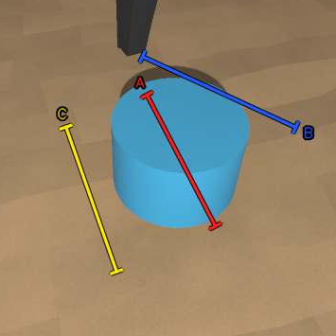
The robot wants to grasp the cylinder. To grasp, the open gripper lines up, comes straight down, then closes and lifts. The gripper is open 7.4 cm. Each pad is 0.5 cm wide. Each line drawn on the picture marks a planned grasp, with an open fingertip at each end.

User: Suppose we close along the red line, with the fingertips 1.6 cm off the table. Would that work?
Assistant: Yes.
